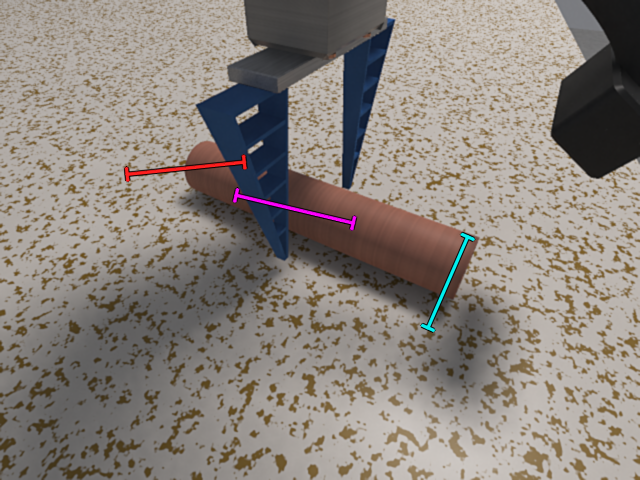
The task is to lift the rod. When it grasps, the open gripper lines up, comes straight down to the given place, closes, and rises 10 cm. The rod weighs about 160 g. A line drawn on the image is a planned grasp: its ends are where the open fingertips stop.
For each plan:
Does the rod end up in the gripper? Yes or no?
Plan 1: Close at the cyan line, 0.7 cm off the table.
Yes
